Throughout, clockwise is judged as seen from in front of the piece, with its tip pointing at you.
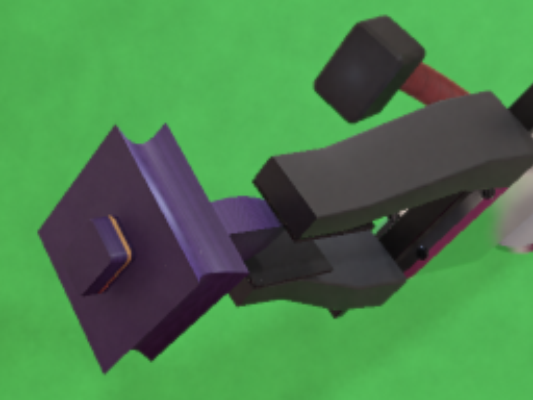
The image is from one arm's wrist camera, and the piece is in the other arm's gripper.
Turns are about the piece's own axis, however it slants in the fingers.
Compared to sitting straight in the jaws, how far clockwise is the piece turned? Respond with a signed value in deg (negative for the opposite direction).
6
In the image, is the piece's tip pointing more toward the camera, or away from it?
toward
